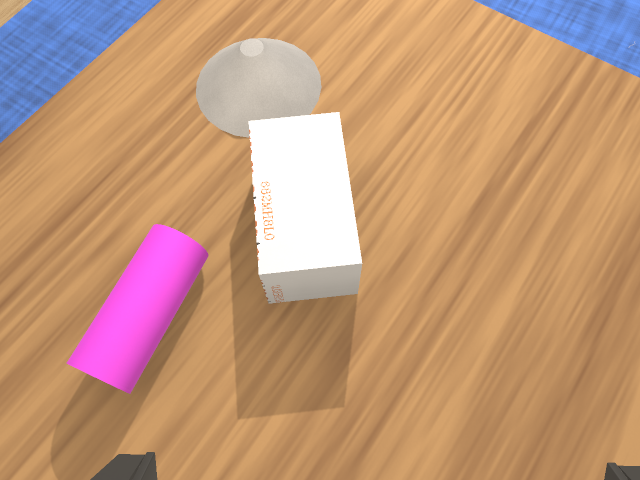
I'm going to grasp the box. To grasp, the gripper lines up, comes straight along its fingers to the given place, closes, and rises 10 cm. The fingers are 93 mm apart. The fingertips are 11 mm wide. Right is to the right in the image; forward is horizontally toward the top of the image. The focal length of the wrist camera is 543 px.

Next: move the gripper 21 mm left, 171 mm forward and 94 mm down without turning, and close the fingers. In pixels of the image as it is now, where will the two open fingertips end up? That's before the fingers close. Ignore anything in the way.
(212, 104) and (399, 105)

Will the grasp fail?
Yes.

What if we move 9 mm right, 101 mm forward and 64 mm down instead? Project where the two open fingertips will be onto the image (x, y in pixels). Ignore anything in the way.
(258, 197) and (495, 200)
